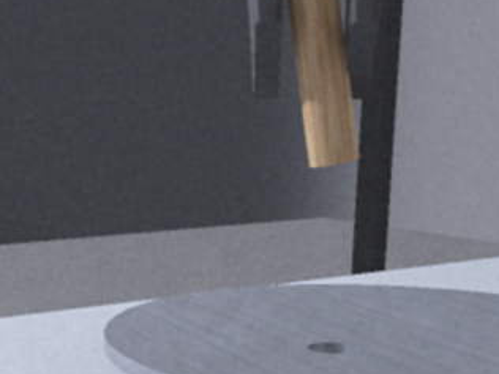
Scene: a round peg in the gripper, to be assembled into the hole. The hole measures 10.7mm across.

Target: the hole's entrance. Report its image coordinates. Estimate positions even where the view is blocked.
(332, 347)

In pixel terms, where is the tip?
(334, 162)

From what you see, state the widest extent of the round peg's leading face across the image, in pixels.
50 px

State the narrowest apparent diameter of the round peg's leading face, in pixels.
4 px

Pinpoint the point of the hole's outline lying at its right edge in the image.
(358, 349)

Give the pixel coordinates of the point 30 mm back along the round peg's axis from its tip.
(315, 13)

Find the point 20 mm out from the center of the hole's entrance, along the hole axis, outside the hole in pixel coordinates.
(338, 255)

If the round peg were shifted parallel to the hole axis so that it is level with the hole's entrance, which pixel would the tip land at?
(324, 348)

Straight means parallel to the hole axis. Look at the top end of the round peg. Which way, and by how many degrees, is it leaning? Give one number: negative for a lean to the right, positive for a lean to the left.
+11°

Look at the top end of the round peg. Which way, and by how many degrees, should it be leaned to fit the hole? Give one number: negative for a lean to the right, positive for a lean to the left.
-11°

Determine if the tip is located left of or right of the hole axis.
Left
